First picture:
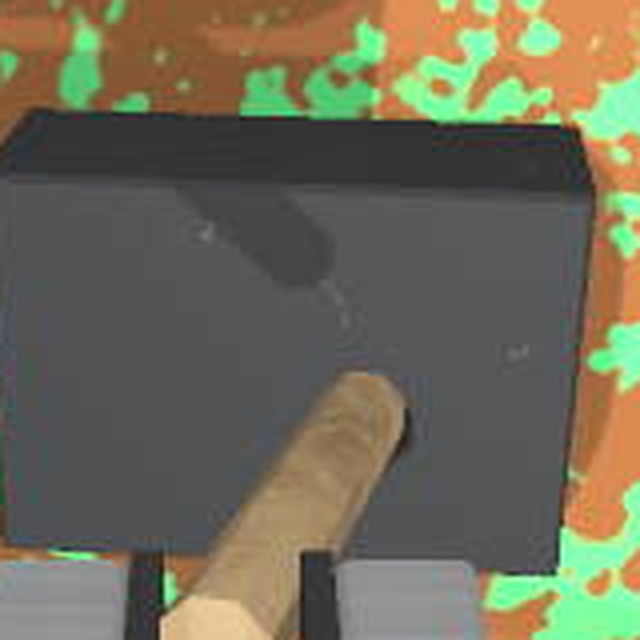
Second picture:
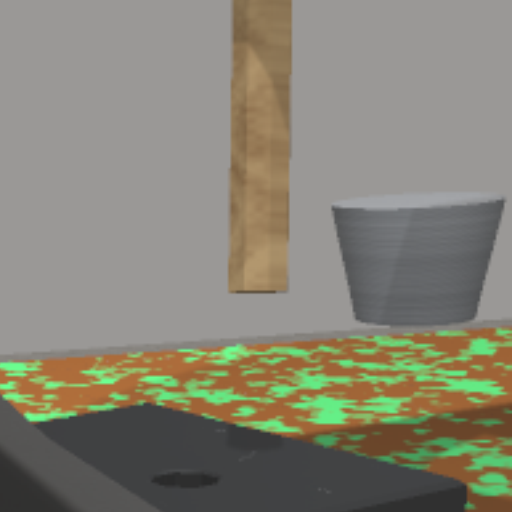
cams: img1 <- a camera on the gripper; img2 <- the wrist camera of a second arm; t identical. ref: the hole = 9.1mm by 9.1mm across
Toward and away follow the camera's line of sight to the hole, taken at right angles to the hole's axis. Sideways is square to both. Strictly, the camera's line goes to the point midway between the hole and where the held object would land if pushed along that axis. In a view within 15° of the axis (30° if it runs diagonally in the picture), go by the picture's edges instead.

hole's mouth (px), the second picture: [185, 478]
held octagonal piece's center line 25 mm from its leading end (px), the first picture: [315, 488]
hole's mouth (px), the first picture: [370, 430]
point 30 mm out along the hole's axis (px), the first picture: [361, 555]
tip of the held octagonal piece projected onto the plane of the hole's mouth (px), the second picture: [258, 462]
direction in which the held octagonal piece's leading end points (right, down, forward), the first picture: [0.23, -0.31, 0.92]
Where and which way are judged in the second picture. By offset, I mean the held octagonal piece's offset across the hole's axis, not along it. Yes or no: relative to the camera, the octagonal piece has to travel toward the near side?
Yes
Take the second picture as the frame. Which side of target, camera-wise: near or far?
Far.
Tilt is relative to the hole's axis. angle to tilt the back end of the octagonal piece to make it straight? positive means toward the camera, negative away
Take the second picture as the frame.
+11°
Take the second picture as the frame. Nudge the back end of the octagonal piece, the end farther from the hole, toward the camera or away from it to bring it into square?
Toward the camera
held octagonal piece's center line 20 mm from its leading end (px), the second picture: [260, 155]
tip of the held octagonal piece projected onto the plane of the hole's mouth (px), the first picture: [371, 317]
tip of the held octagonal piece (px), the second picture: [257, 291]
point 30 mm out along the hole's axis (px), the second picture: [182, 275]
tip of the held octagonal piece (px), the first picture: [363, 411]
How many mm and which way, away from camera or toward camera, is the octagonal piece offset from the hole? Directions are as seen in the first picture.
13.9 mm toward the camera.
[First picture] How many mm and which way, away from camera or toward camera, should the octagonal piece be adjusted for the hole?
13.9 mm away from the camera.
